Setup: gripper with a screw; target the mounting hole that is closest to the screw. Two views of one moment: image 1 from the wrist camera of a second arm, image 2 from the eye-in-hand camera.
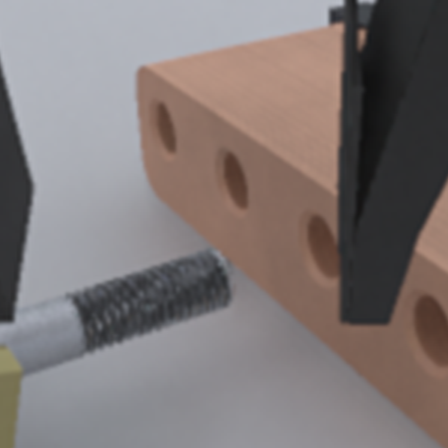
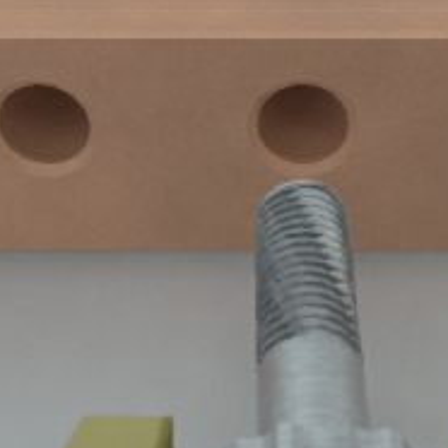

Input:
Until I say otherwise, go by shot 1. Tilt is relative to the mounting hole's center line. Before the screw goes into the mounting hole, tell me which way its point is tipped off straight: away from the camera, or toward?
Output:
Away
